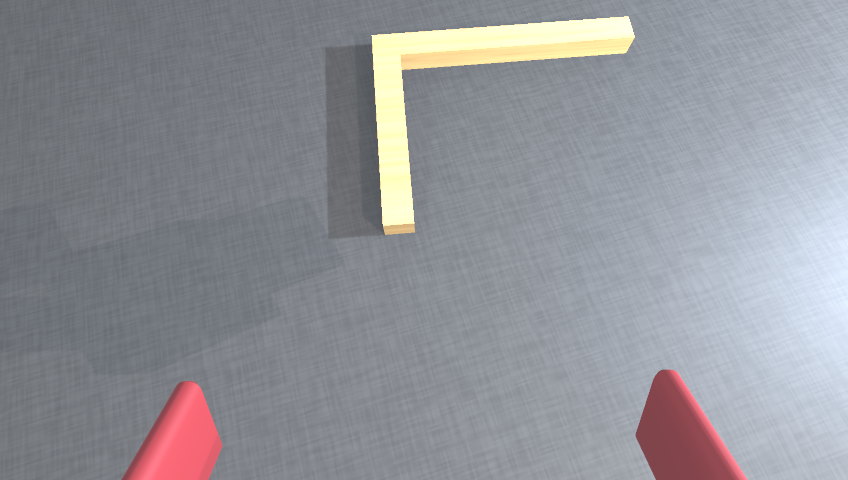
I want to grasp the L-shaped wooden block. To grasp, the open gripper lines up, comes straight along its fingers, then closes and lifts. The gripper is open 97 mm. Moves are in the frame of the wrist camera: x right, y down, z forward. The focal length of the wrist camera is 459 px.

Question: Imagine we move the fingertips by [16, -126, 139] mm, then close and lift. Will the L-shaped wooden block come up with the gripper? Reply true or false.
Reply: true

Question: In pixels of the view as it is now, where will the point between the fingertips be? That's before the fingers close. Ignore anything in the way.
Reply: [456, 73]

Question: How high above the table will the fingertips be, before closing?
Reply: 15 mm

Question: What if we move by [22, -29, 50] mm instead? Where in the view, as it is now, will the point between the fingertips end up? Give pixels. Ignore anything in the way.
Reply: [492, 267]

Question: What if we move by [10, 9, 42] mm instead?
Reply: [458, 388]
